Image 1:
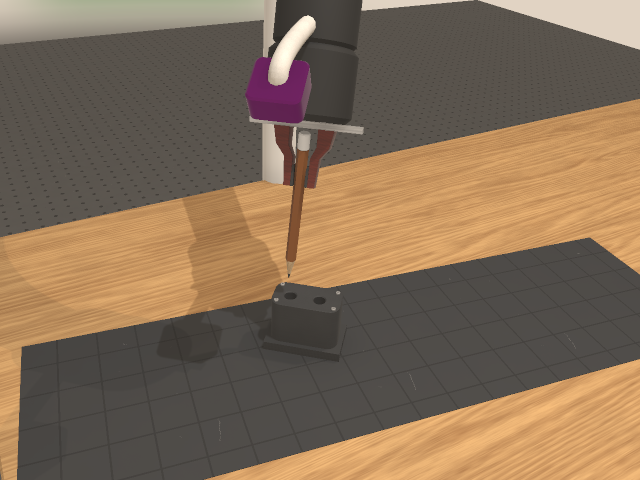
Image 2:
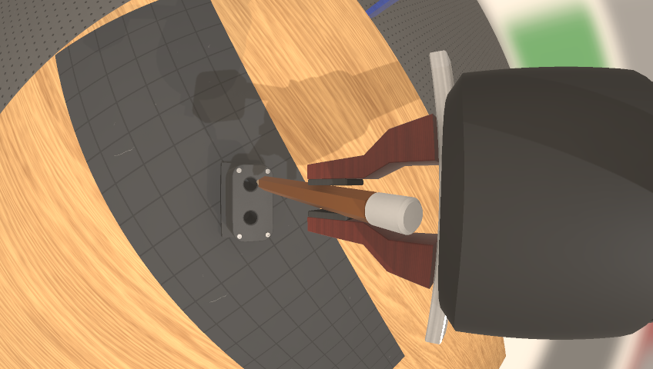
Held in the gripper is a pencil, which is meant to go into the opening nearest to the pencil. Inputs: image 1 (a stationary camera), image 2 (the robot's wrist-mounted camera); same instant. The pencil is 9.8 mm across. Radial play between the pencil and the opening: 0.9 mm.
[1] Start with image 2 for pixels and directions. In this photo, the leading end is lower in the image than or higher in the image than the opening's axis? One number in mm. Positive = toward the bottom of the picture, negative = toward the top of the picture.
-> -2.1

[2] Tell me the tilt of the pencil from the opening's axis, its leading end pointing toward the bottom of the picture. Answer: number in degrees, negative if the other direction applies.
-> -4.1

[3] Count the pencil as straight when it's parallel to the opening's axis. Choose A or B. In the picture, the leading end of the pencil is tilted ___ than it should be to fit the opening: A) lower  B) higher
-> B

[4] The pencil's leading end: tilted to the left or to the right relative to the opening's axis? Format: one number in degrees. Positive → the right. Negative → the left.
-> -0.8
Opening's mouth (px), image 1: [290, 295]
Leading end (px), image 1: [288, 277]
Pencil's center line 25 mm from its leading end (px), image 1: [291, 255]
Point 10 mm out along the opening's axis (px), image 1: [290, 286]
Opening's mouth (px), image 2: [250, 184]
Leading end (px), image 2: [256, 181]
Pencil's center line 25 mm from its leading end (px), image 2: [266, 183]
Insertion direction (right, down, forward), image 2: [-0.50, 0.00, 0.87]
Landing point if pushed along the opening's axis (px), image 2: [250, 181]
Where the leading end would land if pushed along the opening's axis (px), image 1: [288, 294]

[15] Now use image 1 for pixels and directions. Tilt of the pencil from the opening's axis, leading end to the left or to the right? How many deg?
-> 4.2° left

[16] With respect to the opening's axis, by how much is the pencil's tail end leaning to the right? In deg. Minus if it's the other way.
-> 4.2
